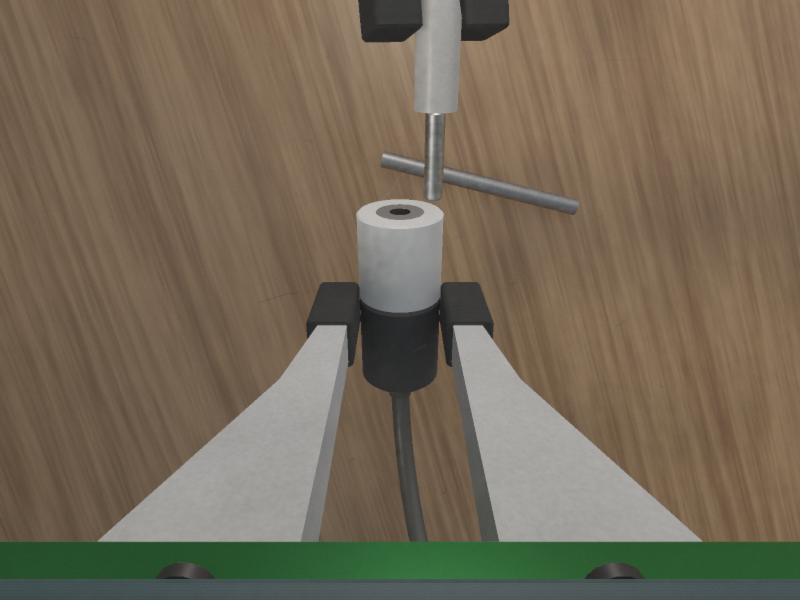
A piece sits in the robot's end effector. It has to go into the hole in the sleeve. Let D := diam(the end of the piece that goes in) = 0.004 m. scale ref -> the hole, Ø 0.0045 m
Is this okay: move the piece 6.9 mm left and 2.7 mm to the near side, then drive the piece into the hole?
Yes. It's already straight, so go ahead.
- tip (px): (433, 199)
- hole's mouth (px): (400, 211)
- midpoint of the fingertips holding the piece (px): (435, 34)
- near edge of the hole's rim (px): (399, 215)
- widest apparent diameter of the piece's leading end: 13 px
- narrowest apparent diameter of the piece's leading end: 4 px
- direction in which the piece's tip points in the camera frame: [0.00, 0.88, 0.47]
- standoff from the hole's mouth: 1.9 mm
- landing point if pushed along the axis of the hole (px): (432, 208)
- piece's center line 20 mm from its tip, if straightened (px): (435, 99)
